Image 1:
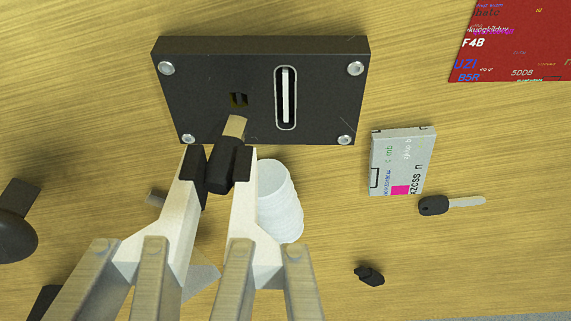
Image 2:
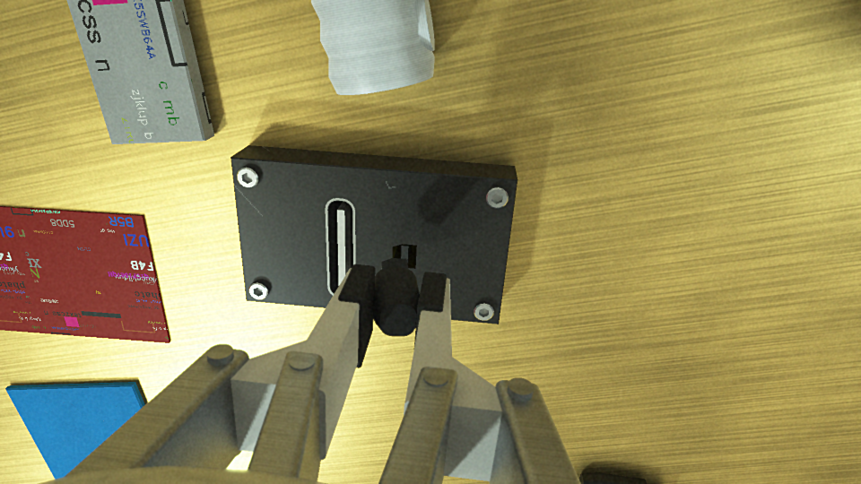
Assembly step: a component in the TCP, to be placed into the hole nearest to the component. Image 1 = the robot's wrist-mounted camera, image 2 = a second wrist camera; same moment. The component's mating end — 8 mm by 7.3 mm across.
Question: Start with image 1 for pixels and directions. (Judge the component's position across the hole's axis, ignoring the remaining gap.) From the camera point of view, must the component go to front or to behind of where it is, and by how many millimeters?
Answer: To front, 0.8 mm
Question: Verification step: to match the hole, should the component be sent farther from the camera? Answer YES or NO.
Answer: NO
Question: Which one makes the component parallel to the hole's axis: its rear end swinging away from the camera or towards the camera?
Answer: towards
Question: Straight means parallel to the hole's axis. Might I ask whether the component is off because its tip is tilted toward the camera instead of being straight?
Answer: Yes
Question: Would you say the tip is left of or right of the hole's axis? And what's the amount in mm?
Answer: right, 1.9 mm
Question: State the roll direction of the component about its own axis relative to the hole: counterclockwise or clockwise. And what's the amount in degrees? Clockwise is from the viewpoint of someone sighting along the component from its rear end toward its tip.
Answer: clockwise, 1°
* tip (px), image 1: [239, 121]
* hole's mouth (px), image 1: [238, 100]
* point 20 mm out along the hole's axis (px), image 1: [233, 132]
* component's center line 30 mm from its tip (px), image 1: [218, 182]
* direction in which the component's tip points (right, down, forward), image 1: [0.20, -0.81, 0.55]
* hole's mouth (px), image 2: [404, 256]
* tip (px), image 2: [393, 270]
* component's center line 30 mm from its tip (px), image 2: [397, 315]
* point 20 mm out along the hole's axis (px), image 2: [395, 287]
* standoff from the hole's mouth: 12.5 mm
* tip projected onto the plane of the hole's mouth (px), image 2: [399, 252]
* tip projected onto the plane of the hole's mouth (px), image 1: [242, 102]
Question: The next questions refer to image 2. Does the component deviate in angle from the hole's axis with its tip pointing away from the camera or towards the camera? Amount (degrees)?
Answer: away, 9°
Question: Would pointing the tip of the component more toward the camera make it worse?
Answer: No
